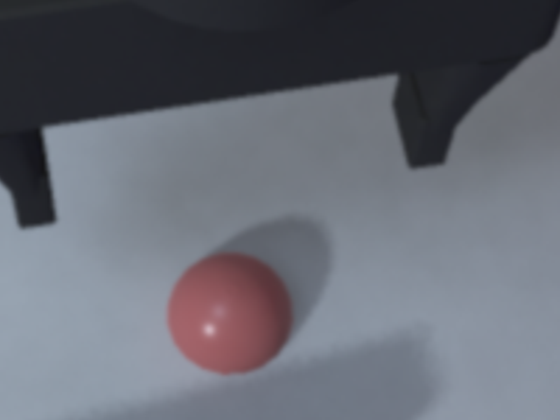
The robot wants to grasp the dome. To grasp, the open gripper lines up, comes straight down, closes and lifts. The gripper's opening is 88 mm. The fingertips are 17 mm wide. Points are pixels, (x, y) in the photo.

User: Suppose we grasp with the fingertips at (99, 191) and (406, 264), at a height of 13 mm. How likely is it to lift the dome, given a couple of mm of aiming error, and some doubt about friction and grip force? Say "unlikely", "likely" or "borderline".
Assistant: unlikely
